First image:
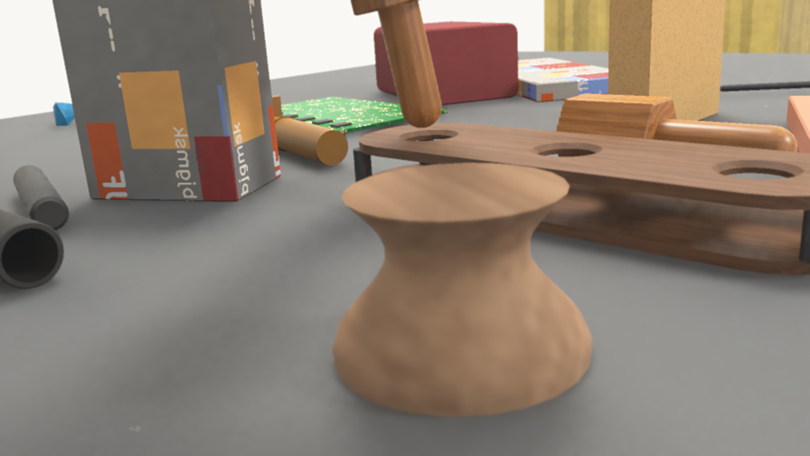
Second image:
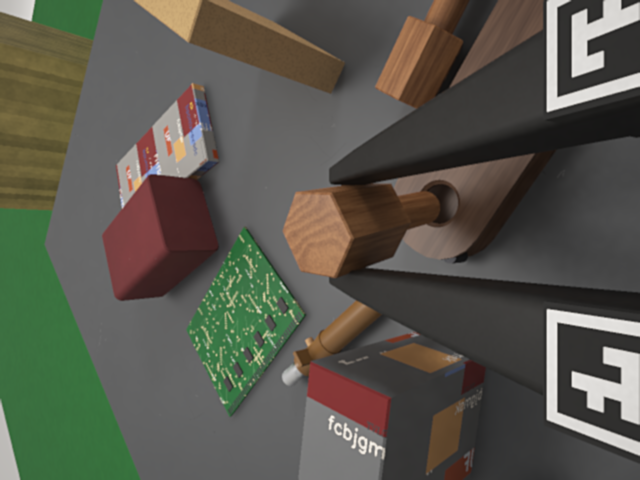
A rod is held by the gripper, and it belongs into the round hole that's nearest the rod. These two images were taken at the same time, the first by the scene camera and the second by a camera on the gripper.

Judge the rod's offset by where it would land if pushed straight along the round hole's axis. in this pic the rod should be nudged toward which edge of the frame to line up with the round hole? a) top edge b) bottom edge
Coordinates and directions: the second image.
a

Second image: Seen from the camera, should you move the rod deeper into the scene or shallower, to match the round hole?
Shallower

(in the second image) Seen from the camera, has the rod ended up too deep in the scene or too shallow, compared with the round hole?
Too deep

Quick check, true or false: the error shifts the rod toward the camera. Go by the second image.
False

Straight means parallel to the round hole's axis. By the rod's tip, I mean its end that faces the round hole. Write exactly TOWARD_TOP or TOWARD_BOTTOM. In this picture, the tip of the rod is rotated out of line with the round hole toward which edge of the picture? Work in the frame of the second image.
TOWARD_TOP
